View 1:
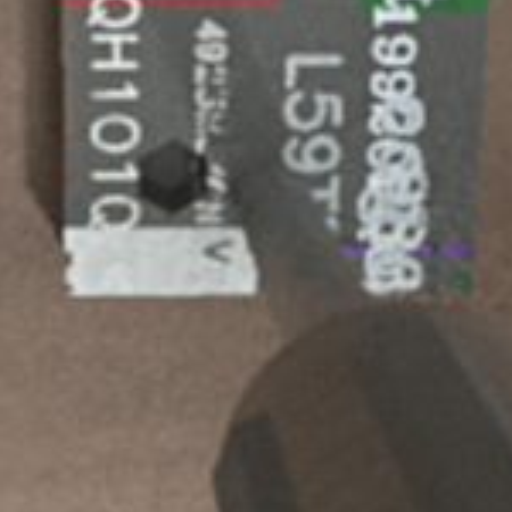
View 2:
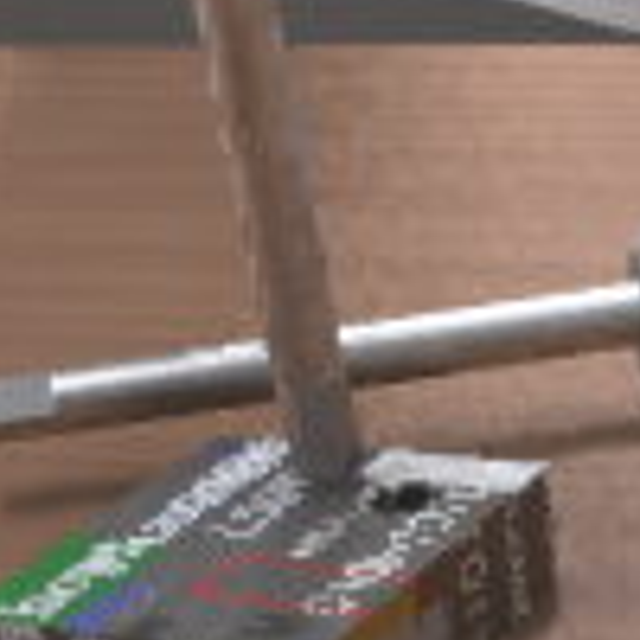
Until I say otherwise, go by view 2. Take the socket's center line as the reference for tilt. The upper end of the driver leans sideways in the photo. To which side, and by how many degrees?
Left, 3°
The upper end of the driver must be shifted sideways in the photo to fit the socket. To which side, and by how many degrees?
Right, 3°
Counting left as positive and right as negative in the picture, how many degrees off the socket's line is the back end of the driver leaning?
3°
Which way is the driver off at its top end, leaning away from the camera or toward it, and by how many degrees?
Toward the camera, 4°
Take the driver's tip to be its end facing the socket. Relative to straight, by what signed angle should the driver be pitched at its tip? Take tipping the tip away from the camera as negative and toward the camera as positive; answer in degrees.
+4°
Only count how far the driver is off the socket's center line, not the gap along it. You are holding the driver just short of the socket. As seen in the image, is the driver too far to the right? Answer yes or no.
No
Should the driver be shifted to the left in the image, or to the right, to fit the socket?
It should be shifted to the right.
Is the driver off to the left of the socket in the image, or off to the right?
It's off to the left.
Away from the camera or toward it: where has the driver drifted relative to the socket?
Away from it
